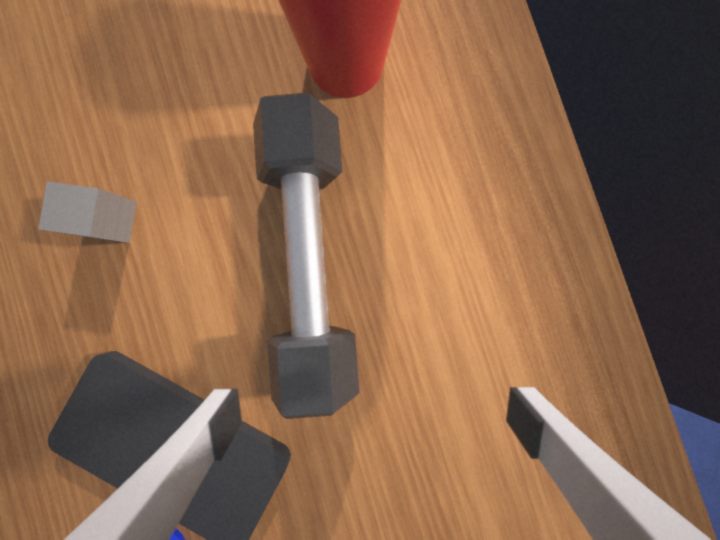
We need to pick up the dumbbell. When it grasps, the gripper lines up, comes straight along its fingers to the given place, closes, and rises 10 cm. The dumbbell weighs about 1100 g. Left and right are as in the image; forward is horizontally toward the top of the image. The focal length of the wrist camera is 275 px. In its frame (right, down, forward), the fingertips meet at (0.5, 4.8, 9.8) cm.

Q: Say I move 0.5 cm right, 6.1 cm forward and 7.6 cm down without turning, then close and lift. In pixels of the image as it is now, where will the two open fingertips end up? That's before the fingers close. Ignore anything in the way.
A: (302, 255) and (450, 253)

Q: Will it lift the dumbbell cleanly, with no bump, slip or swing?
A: No
